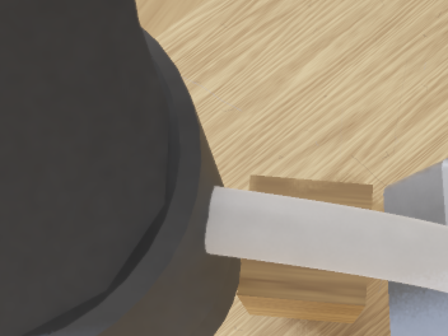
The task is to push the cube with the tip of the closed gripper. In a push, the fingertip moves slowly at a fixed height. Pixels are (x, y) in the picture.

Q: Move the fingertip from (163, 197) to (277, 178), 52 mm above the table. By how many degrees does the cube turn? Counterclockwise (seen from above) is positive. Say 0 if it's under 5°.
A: -20
